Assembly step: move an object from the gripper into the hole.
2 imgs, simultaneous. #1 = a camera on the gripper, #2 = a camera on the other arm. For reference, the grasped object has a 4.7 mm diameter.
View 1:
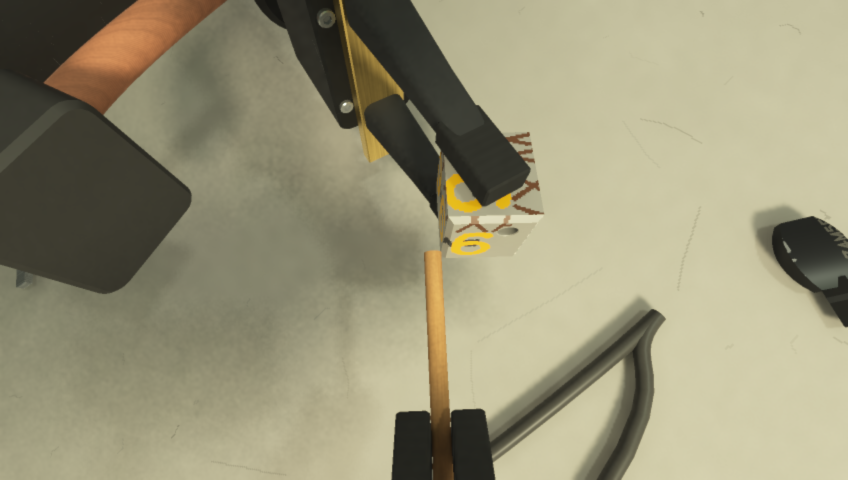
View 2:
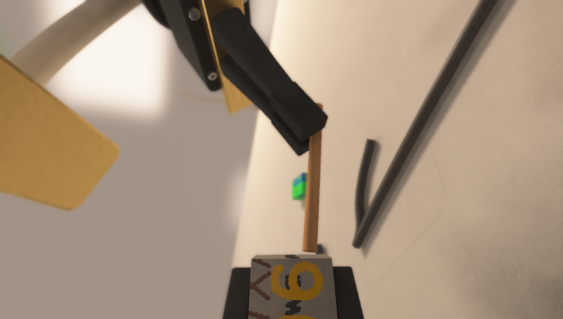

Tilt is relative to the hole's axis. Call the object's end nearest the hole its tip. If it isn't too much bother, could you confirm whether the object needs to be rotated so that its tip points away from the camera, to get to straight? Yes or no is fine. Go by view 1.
Yes
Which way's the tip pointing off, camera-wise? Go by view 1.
Toward the camera.
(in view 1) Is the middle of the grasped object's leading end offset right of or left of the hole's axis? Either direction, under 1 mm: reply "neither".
left
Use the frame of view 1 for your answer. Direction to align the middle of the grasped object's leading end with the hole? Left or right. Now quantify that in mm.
right, 20 mm
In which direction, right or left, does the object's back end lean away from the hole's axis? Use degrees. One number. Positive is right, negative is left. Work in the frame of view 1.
-0.8
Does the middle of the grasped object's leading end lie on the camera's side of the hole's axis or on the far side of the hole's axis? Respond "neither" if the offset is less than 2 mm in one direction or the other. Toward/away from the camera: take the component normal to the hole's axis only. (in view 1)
far side
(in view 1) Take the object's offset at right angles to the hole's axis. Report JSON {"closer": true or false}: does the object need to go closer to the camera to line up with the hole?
{"closer": true}
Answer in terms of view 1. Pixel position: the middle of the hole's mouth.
[507, 232]
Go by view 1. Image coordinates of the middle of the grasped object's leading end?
[432, 252]
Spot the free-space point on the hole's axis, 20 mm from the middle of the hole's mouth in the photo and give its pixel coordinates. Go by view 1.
[519, 314]
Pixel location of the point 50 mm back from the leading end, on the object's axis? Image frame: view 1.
[442, 460]
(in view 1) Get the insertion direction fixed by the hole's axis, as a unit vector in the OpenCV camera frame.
[-0.04, -0.92, 0.39]
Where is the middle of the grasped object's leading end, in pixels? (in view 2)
[309, 251]
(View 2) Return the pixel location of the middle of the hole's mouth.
[274, 258]
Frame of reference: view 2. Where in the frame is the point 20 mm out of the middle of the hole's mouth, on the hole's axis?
[275, 207]
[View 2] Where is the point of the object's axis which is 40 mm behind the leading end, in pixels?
[315, 142]
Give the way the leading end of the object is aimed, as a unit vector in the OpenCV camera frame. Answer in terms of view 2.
[-0.11, 0.88, -0.47]
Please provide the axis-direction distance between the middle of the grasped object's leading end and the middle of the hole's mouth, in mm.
0 mm
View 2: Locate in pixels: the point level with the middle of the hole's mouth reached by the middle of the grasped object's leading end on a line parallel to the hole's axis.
[309, 252]
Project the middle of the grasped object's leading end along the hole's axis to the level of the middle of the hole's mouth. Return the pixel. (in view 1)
[432, 251]
